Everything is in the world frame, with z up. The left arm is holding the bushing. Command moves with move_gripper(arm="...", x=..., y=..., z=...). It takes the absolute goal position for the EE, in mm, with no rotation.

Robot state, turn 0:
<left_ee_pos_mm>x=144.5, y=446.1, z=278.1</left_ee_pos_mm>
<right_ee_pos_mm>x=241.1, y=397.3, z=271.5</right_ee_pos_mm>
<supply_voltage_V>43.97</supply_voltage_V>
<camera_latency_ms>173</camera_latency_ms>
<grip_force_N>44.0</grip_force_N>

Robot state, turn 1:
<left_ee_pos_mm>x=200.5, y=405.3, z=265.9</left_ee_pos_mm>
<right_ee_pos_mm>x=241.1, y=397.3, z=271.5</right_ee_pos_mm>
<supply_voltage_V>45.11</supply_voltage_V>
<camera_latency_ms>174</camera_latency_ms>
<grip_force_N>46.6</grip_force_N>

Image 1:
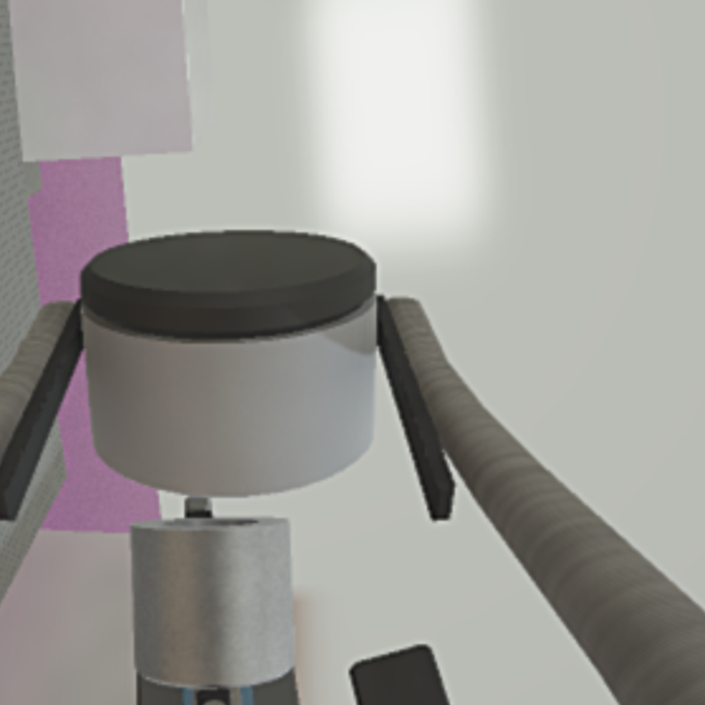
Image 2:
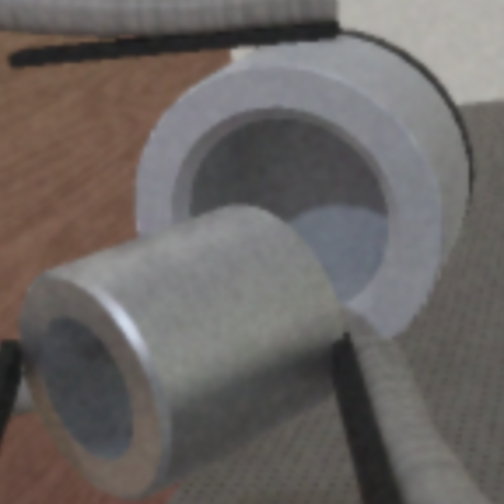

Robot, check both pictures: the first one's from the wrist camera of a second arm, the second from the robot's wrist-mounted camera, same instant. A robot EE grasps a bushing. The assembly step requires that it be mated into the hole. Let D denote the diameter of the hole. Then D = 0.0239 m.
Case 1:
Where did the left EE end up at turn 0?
x=144.5, y=446.1, z=278.1

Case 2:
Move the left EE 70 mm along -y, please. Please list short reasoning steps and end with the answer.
Now at x=200.5, y=405.3, z=265.9
Move by x=0.0, y=-70.0, z=0.0
x: 200.5 + 0.0 = 200.5
y: 405.3 - 70.0 = 335.3
z: 265.9 + 0.0 = 265.9
Final answer: move_gripper(arm="left", x=200.5, y=335.3, z=265.9)
